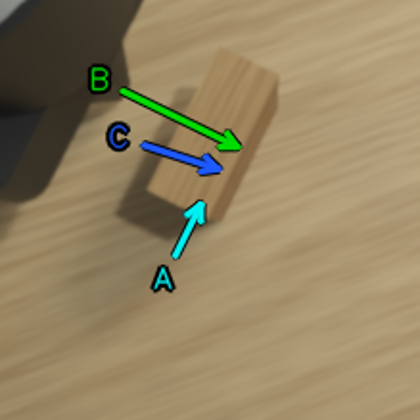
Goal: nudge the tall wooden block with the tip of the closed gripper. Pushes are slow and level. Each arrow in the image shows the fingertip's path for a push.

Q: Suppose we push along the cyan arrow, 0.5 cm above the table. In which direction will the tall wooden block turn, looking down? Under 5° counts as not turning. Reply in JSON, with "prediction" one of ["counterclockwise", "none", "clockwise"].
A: {"prediction": "none"}
